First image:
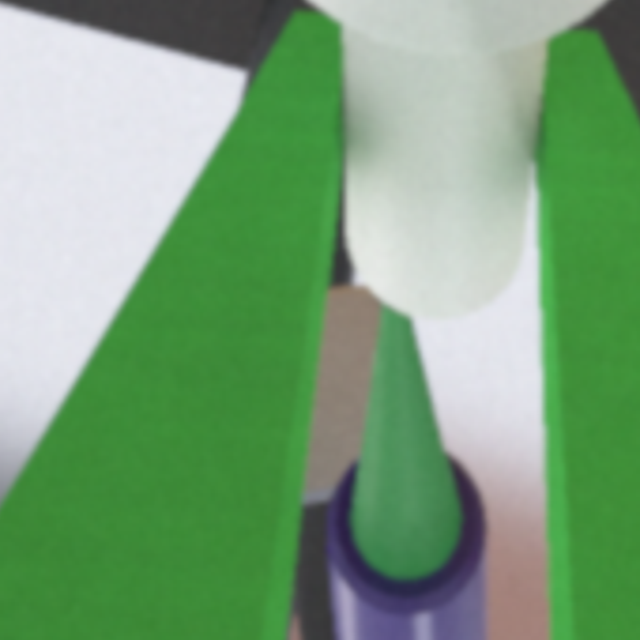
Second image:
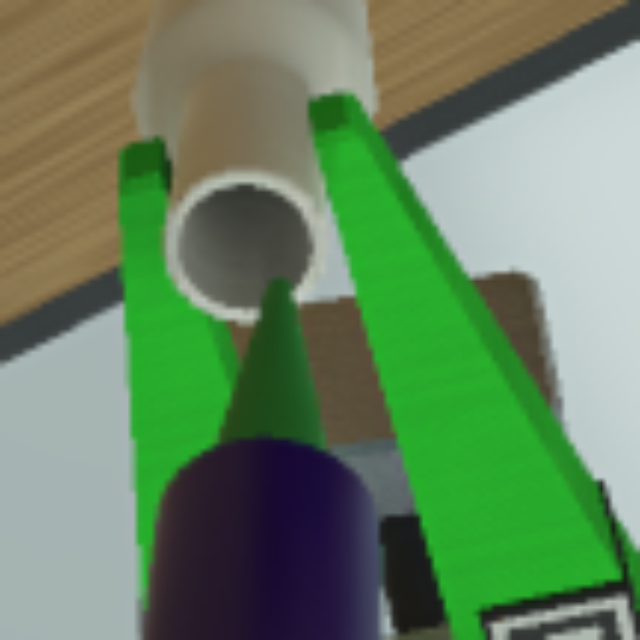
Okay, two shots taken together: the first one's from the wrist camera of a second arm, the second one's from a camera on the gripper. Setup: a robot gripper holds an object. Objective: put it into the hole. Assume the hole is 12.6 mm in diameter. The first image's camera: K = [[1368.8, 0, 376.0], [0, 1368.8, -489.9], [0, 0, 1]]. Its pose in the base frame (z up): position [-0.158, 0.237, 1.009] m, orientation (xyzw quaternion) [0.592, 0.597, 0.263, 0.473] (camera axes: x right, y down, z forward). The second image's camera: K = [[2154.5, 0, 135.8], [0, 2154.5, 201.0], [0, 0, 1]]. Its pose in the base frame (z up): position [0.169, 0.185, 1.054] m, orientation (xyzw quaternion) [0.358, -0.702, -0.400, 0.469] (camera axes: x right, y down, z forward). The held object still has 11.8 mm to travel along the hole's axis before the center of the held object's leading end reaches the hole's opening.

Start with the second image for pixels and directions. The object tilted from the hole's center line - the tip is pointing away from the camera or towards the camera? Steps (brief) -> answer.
Tip at [279, 287]
30 mm back along its center line: [269, 487]
If it were straight, that would be at [276, 442]
The difference has a component of 46.2 px away from the camera
At about 11.89 px/mm, that's 46.2 / 11.89 = 3.9 mm
Its tail end leans asin(3.9 / 30) = 7° that way, so its tip points towards the camera
Answer: Towards
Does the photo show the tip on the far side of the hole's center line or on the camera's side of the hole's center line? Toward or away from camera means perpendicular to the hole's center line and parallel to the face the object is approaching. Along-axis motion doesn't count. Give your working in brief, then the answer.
Tip at [279, 287], hole at [245, 247]
Gap along the axis ≈ 11.8 mm
Pushed straight in, it lands at [280, 238]
Its miss has a component of 10.3 px towards the camera
Scale that way ≈ 9.99 px/mm
Offset = 10.3 / 9.99 = 1.0 mm
Answer: Camera's side
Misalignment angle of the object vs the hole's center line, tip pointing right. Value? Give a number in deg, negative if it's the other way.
+1
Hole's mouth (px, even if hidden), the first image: [435, 230]
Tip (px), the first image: [395, 298]
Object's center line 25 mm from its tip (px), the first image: [403, 462]
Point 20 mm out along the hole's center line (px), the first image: [430, 347]
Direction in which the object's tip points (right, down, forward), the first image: [-0.04, -0.90, -0.43]
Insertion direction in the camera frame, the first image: [0.00, -0.84, -0.54]
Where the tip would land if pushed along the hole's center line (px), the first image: [396, 226]
